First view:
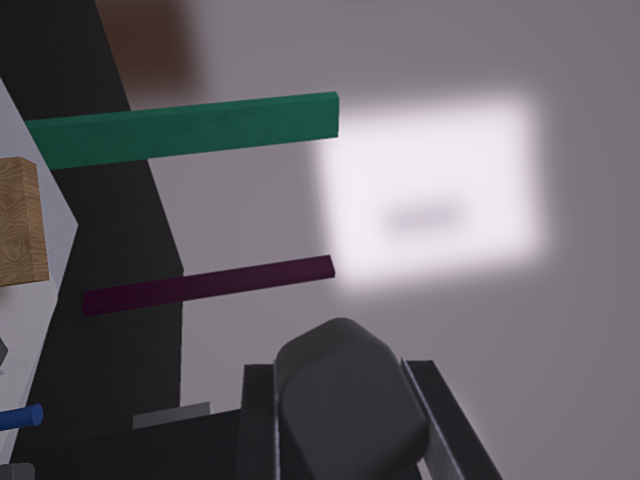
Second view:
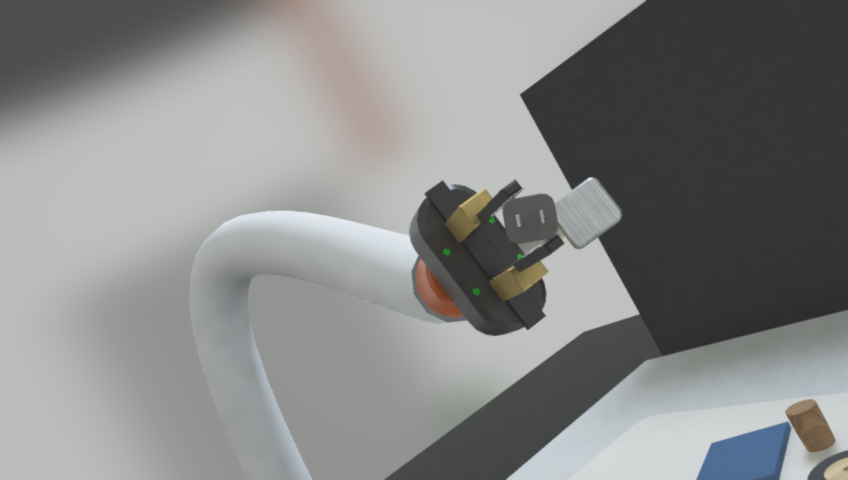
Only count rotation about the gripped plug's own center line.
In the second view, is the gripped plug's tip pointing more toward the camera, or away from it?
Toward
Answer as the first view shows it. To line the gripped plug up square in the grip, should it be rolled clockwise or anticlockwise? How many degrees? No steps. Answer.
Clockwise, 26.9°
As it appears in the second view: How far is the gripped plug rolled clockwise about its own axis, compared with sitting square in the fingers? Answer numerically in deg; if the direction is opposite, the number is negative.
26.9
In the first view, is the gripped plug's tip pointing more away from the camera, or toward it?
Away
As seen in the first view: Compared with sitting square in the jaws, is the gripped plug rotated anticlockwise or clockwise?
Anticlockwise
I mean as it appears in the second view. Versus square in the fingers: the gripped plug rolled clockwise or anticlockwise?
Clockwise
